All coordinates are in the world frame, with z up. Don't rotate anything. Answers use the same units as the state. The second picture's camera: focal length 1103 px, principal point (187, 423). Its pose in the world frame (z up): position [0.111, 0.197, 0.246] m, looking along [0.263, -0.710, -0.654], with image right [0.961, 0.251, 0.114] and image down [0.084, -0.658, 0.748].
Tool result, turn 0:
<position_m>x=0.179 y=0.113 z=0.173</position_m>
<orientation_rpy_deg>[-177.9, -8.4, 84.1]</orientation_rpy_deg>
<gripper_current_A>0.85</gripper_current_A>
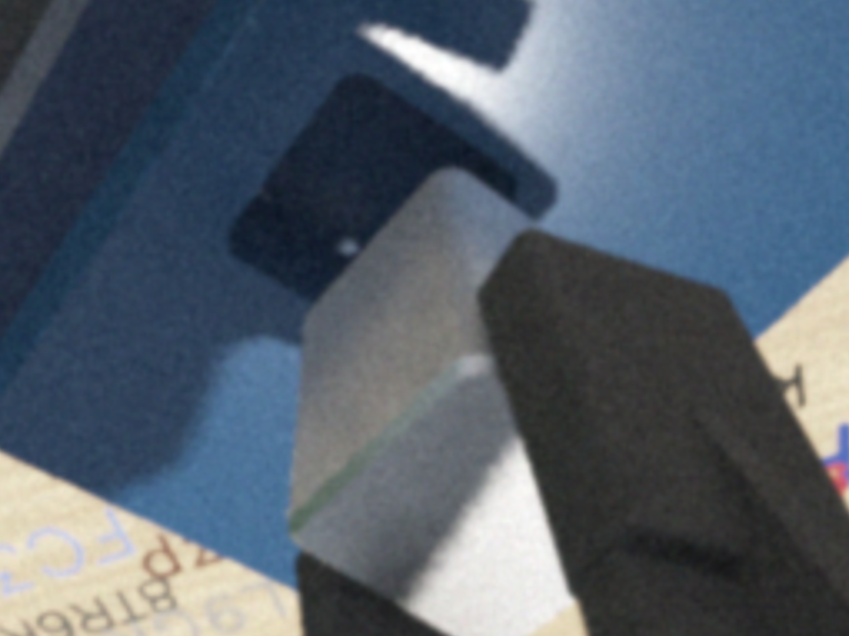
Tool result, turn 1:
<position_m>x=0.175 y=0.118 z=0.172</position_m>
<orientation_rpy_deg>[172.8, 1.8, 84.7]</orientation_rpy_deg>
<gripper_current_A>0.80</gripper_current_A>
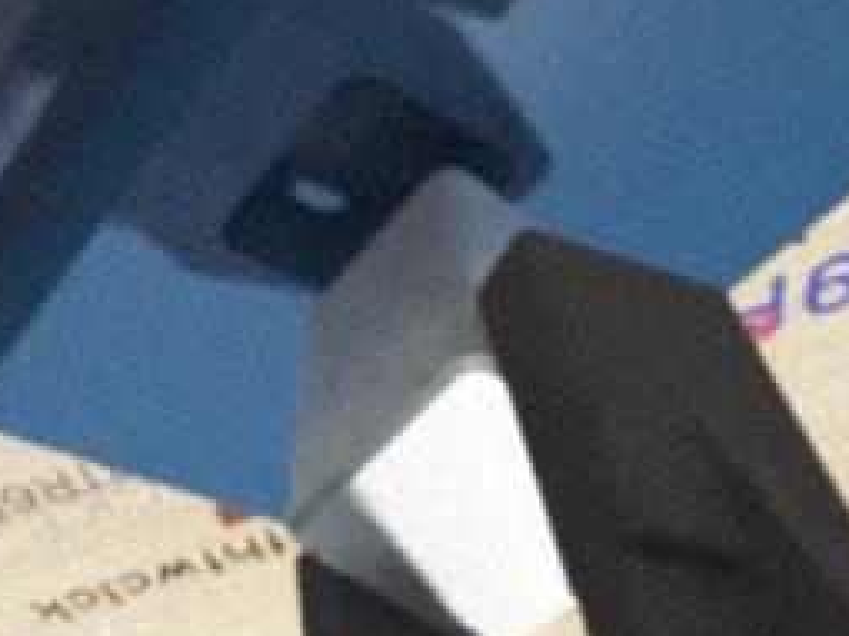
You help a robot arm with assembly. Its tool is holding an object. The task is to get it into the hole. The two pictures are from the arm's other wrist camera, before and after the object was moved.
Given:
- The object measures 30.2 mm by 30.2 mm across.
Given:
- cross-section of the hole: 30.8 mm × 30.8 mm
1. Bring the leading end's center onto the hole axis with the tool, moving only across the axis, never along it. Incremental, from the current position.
x=-0.011 y=0.003 z=0.000
